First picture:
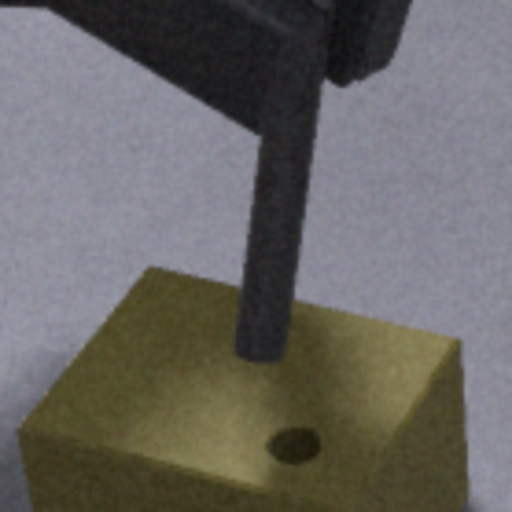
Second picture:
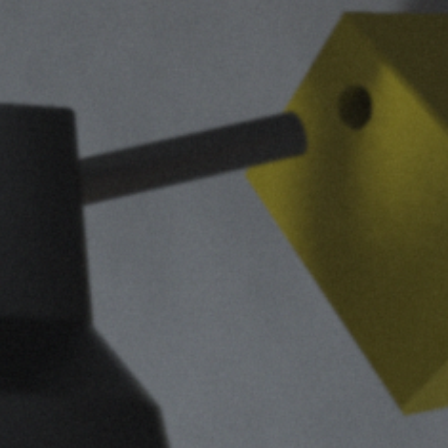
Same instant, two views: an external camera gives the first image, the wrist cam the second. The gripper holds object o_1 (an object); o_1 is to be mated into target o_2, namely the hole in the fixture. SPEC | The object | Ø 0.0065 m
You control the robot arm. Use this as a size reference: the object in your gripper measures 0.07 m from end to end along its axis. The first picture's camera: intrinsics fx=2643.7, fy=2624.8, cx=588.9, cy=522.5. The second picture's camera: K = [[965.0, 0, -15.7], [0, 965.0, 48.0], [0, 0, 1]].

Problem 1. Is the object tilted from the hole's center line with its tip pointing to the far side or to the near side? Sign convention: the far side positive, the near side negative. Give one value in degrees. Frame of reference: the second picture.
-17

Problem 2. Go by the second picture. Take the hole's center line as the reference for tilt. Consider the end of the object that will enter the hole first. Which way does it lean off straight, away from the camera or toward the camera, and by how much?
Toward the camera, 17°

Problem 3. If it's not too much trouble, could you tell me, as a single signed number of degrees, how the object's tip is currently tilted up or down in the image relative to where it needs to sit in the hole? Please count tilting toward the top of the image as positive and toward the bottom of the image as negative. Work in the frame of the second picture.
+10°

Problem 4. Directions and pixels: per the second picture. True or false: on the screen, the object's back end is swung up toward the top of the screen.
False

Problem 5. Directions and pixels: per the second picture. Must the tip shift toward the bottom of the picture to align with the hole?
No

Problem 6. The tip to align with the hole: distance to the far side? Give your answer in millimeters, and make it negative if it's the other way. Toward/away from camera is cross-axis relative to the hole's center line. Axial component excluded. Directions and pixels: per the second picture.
2.2

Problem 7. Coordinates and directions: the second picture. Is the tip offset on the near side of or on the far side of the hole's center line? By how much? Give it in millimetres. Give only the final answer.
Near side, 2.2 mm
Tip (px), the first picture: (259, 352)
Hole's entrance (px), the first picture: (295, 444)
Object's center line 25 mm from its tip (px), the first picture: (284, 164)
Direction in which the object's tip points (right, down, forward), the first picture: [-0.17, 0.88, 0.45]
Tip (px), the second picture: (295, 133)
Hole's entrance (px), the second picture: (353, 106)
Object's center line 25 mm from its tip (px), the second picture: (129, 171)
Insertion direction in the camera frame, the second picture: [0.92, 0.00, 0.40]
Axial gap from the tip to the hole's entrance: 13.2 mm
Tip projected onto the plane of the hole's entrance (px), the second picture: (366, 130)
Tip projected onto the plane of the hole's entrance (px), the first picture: (268, 432)

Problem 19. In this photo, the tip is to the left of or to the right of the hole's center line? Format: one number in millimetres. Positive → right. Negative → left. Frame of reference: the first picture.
-3.1

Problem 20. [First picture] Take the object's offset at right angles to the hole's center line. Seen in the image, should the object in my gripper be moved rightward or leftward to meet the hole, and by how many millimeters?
Rightward, 3.1 mm
